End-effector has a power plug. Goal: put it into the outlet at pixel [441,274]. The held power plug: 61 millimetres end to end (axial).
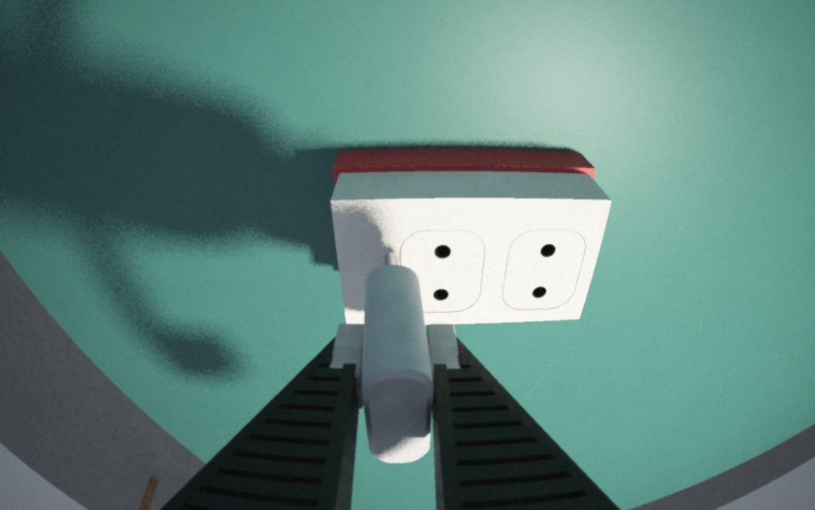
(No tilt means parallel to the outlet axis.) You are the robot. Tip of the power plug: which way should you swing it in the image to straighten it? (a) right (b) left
a
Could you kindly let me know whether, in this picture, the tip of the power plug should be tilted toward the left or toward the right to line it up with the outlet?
The tip should be tilted toward the right.
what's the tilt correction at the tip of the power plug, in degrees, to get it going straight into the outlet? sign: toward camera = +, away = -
+2°
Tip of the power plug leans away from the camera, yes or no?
Yes
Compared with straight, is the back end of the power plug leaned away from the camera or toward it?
Toward the camera
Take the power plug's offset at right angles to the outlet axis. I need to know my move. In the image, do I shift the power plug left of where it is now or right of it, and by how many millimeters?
Right of it, 17.7 mm
